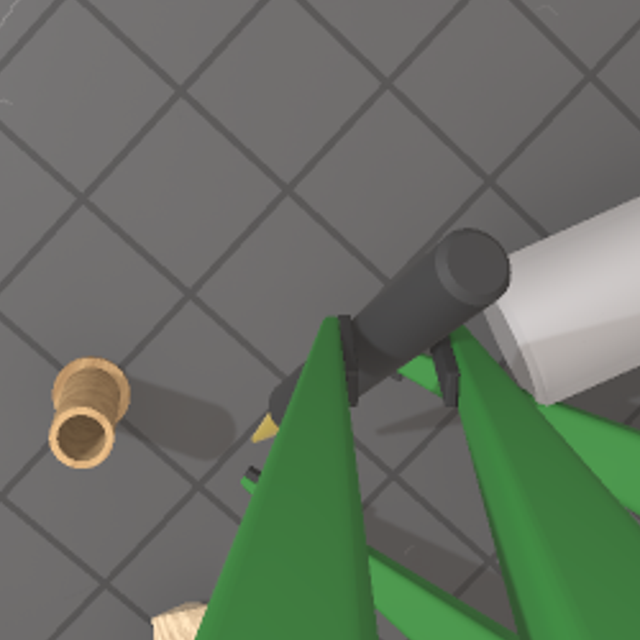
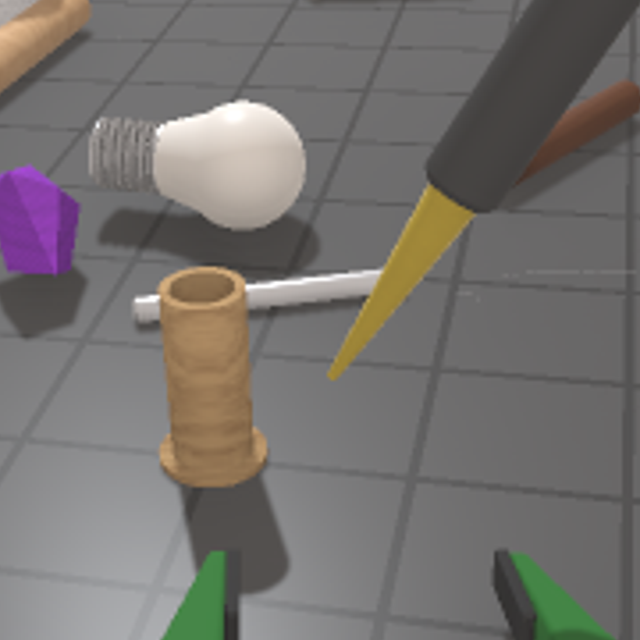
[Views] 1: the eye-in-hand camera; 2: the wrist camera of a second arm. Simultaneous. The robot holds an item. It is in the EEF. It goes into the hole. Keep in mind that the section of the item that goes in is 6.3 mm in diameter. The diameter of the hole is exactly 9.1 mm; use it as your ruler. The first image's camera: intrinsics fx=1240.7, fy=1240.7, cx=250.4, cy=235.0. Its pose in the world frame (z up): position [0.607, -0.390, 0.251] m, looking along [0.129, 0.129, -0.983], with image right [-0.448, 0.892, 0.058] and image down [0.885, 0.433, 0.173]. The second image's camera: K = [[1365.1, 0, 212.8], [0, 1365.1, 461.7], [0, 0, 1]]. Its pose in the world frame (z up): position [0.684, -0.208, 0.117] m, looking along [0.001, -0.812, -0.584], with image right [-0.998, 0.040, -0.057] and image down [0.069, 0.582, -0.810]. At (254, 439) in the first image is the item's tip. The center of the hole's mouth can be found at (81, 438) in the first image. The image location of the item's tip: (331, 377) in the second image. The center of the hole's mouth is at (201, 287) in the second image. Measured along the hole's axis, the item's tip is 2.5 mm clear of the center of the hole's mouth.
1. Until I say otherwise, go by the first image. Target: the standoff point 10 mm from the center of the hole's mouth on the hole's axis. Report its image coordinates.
(77, 456)
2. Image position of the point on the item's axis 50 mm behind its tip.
(339, 372)
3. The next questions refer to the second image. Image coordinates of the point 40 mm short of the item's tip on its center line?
(533, 79)
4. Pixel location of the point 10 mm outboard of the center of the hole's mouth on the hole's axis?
(197, 220)
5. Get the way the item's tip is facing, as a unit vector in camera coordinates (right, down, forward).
[-0.48, 0.75, 0.46]
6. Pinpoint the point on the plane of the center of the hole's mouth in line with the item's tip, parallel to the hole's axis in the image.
(331, 395)
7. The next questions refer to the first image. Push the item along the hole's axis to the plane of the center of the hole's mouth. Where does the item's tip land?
(254, 434)
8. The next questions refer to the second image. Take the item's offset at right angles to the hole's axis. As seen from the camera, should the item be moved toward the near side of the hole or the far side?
far
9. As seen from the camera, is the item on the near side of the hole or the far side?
near
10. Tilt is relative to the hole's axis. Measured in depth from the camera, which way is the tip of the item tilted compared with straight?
Toward the camera
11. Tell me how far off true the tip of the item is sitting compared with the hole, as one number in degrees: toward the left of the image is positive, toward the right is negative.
32°
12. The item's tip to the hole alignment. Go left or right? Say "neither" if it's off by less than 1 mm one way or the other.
Left
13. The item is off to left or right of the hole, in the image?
Right
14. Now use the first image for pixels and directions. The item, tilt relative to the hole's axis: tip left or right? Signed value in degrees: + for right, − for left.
-11
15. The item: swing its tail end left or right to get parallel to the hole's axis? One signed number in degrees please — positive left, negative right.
11
